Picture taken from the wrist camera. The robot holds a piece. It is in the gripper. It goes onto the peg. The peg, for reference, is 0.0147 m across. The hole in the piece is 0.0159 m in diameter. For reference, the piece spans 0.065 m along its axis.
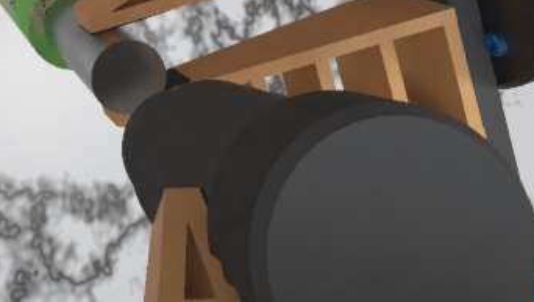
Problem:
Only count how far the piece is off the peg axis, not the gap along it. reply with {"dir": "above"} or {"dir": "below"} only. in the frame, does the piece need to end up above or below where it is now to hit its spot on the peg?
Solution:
{"dir": "above"}
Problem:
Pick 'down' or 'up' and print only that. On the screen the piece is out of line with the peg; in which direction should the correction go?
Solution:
up
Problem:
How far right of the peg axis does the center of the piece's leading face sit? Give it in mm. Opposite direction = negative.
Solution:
+1.5
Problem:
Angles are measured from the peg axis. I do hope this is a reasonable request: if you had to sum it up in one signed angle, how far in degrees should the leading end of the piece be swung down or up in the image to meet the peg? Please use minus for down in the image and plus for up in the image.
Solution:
+11°
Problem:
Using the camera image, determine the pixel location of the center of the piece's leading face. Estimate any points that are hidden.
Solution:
(180, 149)
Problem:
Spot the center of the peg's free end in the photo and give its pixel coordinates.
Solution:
(128, 77)
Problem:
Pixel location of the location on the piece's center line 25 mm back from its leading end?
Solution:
(241, 179)
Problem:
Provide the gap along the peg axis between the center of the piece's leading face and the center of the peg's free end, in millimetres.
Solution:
24.7
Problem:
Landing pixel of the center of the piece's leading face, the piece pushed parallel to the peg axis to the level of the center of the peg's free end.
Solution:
(135, 102)
